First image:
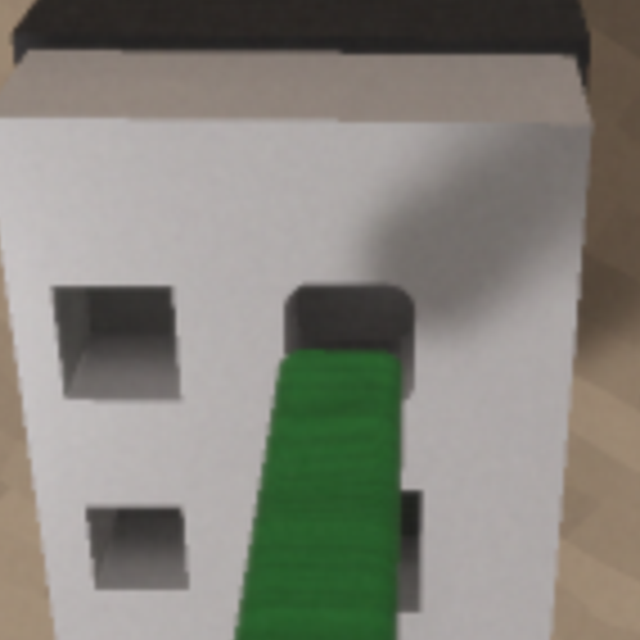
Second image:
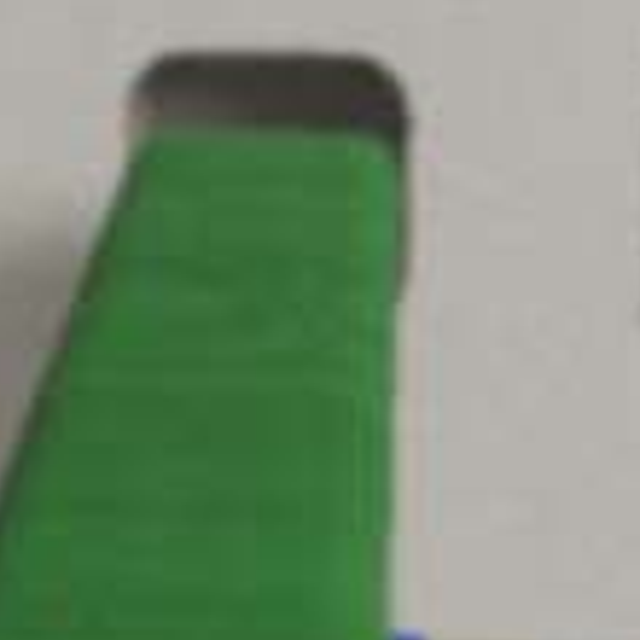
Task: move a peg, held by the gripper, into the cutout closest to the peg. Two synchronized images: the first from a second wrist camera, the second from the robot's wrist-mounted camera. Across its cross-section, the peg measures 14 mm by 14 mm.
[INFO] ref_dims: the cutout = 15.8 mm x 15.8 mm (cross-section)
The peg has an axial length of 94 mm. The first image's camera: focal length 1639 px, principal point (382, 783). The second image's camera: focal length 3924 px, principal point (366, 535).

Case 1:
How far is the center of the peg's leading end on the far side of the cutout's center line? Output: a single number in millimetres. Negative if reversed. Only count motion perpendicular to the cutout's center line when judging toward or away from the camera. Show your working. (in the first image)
Tip at (341, 406), cutout at (350, 347)
Gap along the axis ≈ 16.9 mm
Pushed straight in, it lands at (346, 344)
Its miss has a component of 3.1 px toward the camera
Scale that way ≈ 7.88 px/mm
Offset = 3.1 / 7.88 = 0.4 mm
Final answer: -0.4
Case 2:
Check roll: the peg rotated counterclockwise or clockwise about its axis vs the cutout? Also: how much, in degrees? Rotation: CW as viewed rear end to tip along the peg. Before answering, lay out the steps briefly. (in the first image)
Across its tip, its midline runs from (287, 405) to (395, 407)
Matched to the cutout, that would run from (287, 405) to (395, 407)
So it's rolled about 0°
Final answer: 0 degrees
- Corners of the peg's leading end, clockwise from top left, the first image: (285, 354), (396, 355), (395, 456), (288, 455)
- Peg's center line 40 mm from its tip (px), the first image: (324, 597)
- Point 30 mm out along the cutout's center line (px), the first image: (340, 465)
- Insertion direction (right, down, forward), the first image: [0.02, -0.62, 0.78]
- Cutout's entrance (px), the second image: (267, 193)
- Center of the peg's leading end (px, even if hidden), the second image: (261, 264)
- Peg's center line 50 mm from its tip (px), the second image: (212, 531)
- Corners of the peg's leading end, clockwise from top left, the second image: (141, 144), (383, 147), (380, 383), (142, 380)
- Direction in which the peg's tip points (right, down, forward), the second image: [0.01, -0.27, 0.96]
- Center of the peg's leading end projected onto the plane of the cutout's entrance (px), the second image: (274, 200)
